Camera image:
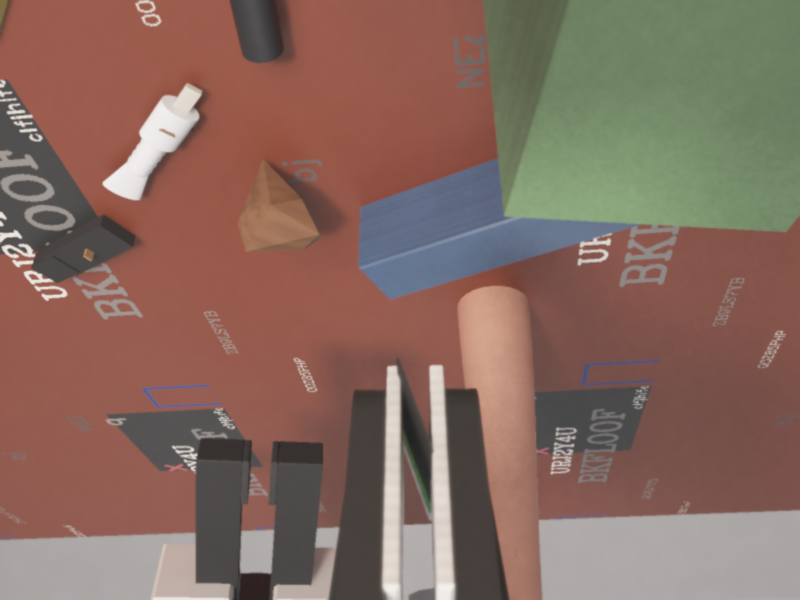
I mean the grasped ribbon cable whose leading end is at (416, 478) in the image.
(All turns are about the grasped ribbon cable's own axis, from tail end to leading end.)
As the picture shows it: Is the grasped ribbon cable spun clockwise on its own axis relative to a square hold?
no
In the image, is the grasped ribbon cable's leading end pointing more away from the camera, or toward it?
away
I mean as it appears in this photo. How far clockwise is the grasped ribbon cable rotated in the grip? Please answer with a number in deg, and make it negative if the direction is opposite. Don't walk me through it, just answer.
-18
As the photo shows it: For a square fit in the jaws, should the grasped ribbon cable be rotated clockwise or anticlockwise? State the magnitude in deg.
clockwise, 18 degrees
